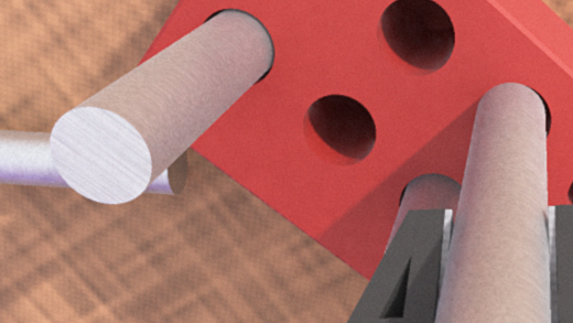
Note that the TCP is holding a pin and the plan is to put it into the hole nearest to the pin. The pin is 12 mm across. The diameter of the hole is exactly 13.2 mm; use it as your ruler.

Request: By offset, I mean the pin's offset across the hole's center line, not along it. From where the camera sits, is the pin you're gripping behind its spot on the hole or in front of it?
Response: In front
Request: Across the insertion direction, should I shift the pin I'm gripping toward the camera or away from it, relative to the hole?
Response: I should shift it away from the camera.
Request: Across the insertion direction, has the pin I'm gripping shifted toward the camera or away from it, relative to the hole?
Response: It has shifted toward the camera.
